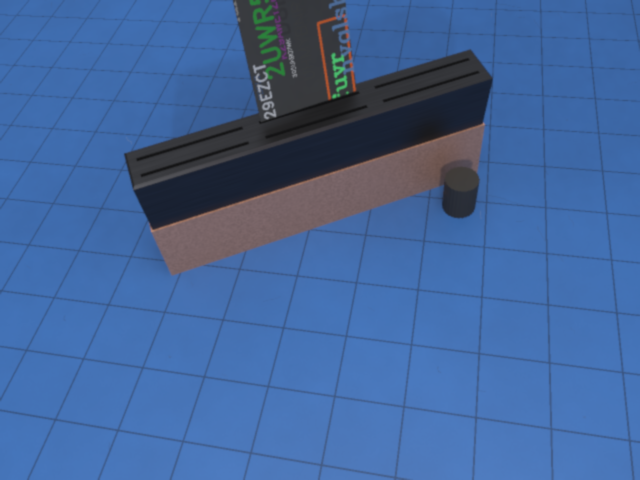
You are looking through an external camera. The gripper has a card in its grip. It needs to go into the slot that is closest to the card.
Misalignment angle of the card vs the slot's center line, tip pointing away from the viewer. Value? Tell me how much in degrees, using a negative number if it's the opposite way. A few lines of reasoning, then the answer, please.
If it were straight, the card would be seen about 45° from end-on
It's seen about 65° from end-on
Its tail end leans 65 - 45 = 20° away from the viewer, so its tip points toward the viewer
Final answer: -20

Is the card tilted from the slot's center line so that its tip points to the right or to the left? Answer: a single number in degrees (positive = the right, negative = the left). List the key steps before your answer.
Tip at [309, 105]
50 mm back along its center line: [292, 8]
If it were straight, that would be at [302, 25]
The difference has a component of 8.3 px to the left
At about 2.18 px/mm, that's 8.3 / 2.18 = 3.8 mm
Its tail end leans asin(3.8 / 50) = 4° that way, so its tip points to the right
Final answer: 4

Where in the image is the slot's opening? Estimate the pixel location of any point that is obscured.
[309, 107]

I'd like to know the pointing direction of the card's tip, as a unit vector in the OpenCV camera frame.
[0.15, 0.79, 0.59]

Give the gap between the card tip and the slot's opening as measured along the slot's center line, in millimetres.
1.6

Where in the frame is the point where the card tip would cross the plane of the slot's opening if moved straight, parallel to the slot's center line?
[309, 108]

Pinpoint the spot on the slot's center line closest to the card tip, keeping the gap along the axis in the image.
[309, 105]
